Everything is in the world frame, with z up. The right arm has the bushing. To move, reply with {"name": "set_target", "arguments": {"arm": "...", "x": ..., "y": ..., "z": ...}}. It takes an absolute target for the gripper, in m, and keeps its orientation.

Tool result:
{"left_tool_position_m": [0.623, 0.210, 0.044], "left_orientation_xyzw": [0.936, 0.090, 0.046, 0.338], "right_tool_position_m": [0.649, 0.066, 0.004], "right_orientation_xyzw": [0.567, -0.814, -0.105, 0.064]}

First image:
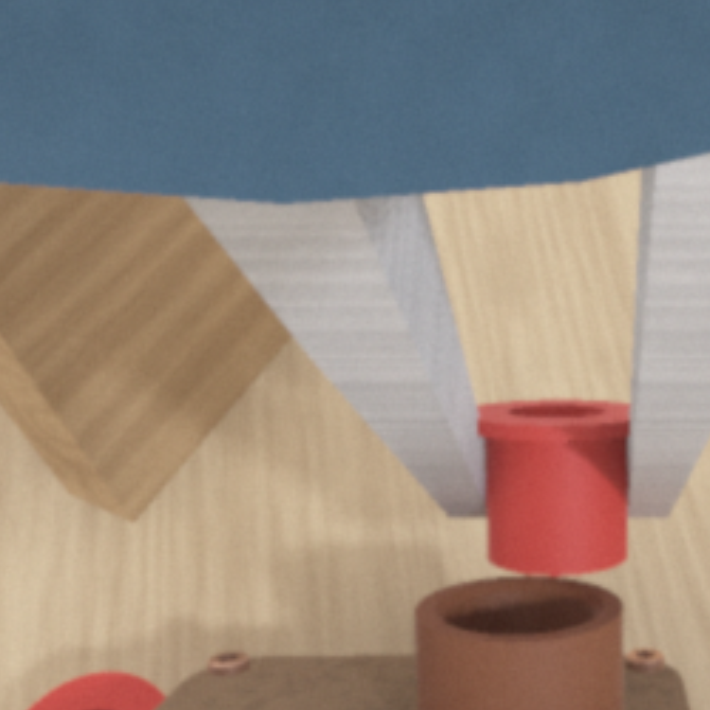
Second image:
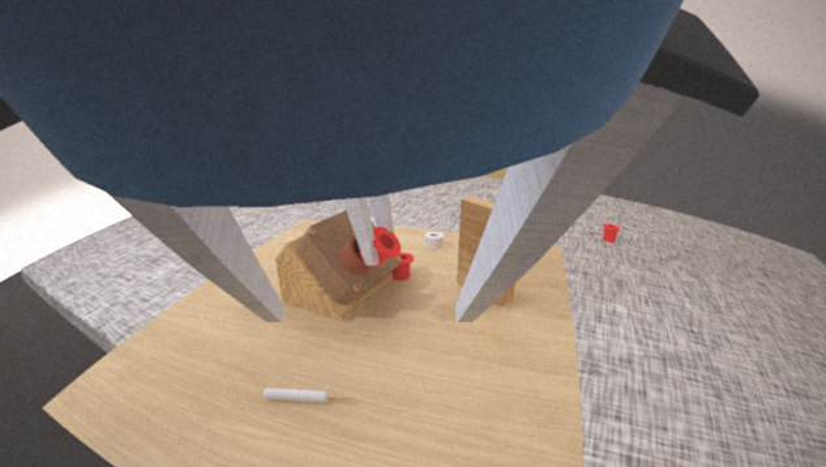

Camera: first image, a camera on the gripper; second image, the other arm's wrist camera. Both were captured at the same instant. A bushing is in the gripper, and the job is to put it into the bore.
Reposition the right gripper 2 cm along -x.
{"name": "set_target", "arguments": {"arm": "right", "x": 0.629, "y": 0.066, "z": 0.004}}
